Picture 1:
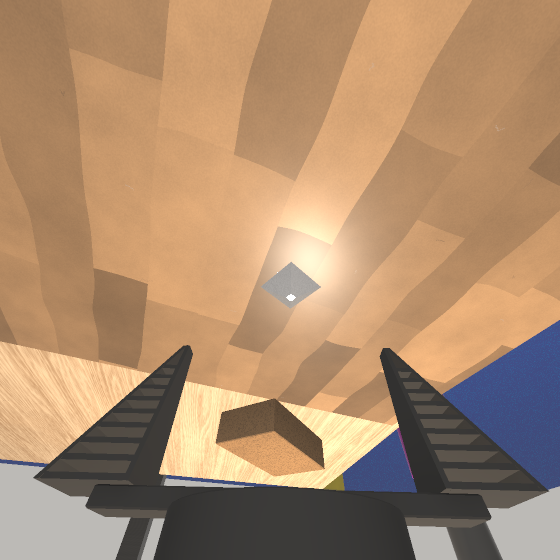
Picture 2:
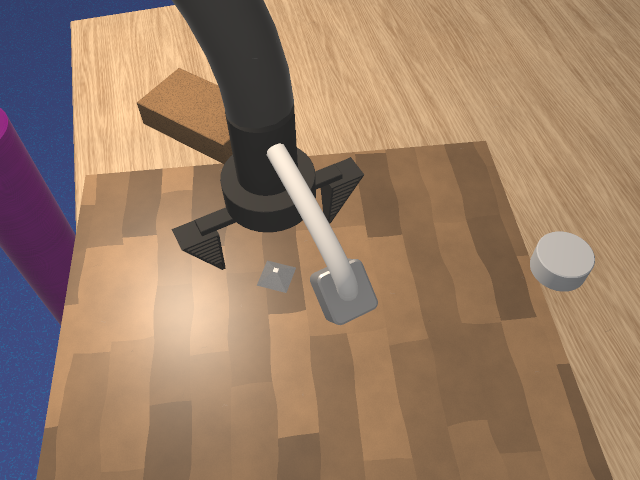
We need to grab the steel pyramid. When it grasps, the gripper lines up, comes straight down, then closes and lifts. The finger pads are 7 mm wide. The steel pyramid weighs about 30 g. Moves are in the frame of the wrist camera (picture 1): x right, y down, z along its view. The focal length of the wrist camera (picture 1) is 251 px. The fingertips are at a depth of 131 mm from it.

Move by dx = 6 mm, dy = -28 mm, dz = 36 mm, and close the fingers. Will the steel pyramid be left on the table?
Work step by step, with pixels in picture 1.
Open fingertips: (218, 292) and (367, 293)
Their height above the table: 7 mm
Way in: clear.
The fingers overlap it by 4 mm from their tips.
They meet a corner or a slope.
That's too steep for friction to hold.
Answer: Yes.

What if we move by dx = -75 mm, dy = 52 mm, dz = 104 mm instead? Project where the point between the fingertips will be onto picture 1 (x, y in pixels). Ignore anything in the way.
(203, 375)

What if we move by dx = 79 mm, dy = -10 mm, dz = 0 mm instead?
(437, 332)

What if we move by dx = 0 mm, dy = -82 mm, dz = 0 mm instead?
(285, 194)

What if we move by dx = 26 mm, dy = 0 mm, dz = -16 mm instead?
(343, 361)

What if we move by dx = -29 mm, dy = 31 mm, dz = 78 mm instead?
(248, 361)

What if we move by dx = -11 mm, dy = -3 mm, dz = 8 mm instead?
(264, 341)

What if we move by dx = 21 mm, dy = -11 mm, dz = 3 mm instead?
(323, 329)

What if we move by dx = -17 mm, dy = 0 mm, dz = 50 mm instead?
(260, 331)
